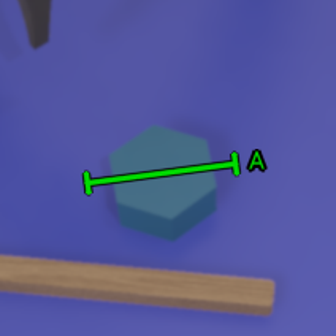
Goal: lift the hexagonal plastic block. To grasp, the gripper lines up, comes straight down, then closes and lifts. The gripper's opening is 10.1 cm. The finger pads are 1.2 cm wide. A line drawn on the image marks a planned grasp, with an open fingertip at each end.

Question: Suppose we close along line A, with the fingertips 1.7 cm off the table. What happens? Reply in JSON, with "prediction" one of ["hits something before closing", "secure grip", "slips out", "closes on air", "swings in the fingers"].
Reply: {"prediction": "secure grip"}
